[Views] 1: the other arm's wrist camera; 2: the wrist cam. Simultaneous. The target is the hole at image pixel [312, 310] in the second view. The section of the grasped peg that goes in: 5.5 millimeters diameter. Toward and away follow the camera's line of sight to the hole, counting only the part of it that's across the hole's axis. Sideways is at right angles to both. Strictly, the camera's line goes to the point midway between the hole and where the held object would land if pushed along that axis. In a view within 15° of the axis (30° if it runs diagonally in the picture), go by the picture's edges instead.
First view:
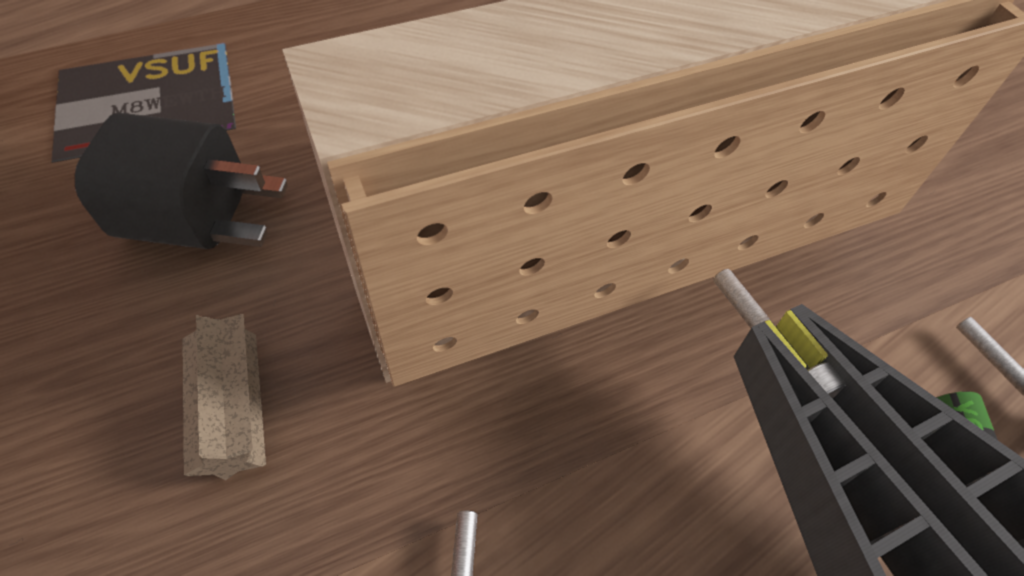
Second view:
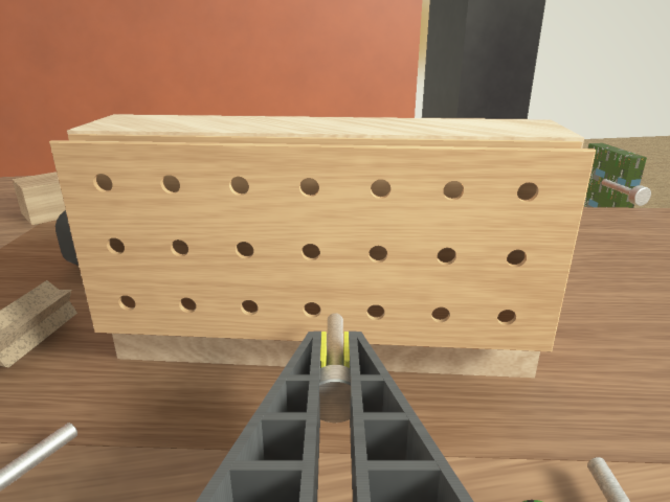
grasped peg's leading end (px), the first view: (720, 274)
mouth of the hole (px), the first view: (678, 265)
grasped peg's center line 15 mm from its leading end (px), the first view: (753, 315)
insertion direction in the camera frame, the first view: [-0.38, -0.78, 0.50]
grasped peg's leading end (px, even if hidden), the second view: (335, 319)
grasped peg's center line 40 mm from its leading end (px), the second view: (335, 394)
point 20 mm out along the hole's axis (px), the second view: (305, 341)
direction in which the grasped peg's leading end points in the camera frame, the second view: [0.00, -0.40, 0.91]
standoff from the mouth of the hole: 7 mm
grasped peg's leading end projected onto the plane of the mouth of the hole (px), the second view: (336, 308)
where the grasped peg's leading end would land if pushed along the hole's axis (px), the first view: (707, 254)

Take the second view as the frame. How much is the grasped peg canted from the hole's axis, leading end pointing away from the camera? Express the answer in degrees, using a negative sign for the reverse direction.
1

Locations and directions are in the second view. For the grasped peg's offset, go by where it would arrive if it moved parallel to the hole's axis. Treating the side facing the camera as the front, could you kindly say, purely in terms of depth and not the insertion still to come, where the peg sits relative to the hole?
In front of it

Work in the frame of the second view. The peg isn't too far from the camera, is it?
No, it isn't.

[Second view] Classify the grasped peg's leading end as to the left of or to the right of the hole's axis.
right

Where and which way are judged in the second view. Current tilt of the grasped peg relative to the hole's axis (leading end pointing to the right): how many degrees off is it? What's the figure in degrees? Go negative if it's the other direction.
-4

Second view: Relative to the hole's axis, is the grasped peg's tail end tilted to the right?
yes

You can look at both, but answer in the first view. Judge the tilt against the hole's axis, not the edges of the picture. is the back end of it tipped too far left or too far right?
right

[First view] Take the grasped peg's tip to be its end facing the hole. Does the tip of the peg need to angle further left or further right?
Further right
